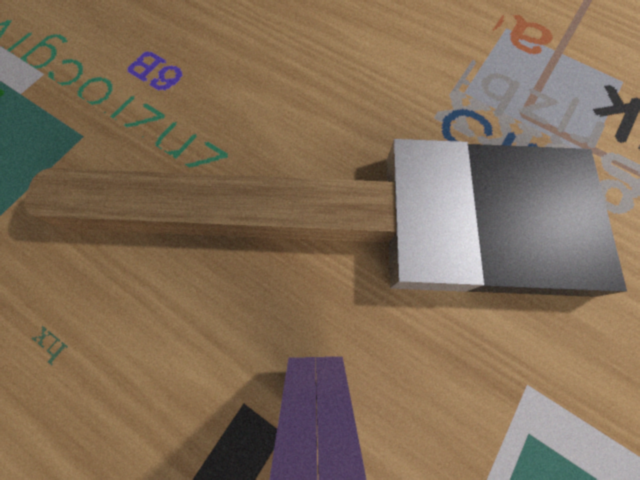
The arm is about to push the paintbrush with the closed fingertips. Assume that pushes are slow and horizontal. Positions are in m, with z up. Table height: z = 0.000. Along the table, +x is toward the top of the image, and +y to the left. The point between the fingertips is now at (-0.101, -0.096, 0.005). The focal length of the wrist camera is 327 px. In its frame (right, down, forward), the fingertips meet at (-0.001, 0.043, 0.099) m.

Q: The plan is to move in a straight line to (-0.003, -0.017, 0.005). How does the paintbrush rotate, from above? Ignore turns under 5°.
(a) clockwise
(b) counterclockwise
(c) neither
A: a

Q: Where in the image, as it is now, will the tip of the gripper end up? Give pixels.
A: (114, 111)

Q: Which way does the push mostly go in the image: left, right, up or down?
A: up

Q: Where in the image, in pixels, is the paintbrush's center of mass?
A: (382, 212)

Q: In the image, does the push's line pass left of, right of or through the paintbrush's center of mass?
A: Left of it

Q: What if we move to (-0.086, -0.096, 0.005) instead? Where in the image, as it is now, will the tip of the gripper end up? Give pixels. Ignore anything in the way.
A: (316, 332)
